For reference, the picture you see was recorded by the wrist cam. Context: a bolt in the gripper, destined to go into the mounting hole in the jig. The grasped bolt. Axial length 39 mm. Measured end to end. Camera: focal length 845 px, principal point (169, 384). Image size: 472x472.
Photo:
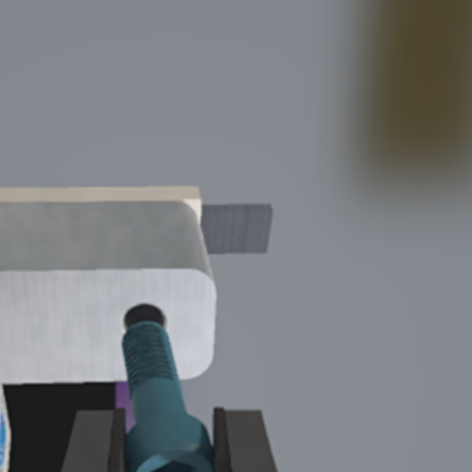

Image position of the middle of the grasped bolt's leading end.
(145, 339)
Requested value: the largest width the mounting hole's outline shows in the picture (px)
42
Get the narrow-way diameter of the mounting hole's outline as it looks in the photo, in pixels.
36
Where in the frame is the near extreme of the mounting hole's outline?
(142, 305)
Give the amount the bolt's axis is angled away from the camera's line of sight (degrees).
38.3
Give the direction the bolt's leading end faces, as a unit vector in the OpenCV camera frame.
[-0.15, -0.65, 0.75]
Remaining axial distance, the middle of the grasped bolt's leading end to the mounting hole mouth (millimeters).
41.8 mm
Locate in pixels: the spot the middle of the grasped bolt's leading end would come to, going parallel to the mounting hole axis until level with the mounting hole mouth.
(137, 252)
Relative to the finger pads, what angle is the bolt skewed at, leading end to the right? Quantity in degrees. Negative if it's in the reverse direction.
-8.3
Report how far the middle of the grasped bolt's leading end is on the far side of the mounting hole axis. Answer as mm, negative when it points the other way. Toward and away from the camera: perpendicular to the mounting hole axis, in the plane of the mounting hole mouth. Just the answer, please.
-20.1
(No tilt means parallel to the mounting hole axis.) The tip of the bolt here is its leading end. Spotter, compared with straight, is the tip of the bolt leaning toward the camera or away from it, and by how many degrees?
Toward the camera, 7.2°
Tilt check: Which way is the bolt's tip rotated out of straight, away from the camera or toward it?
The tip is rotated 7.2° toward the camera.
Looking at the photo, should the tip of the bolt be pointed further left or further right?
It should be pointed further right.
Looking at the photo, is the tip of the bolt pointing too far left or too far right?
It's pointing too far left.
